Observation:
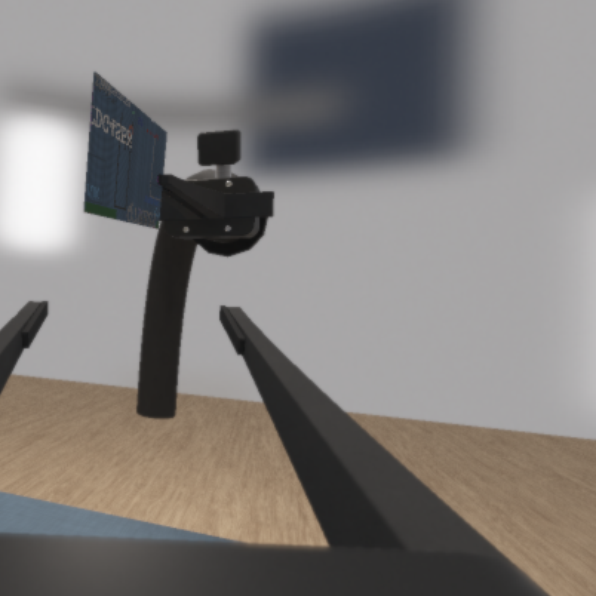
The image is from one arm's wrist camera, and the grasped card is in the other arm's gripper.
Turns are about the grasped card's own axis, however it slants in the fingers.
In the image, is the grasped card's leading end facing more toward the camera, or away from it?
toward
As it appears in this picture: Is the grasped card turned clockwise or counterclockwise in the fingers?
clockwise
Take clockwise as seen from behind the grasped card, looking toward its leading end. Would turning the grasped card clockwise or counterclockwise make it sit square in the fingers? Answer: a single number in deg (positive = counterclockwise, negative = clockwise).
-4.7
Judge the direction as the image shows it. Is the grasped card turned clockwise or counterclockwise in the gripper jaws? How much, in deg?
4.7° clockwise
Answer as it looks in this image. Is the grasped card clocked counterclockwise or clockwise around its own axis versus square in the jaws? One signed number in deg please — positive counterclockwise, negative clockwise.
-4.7
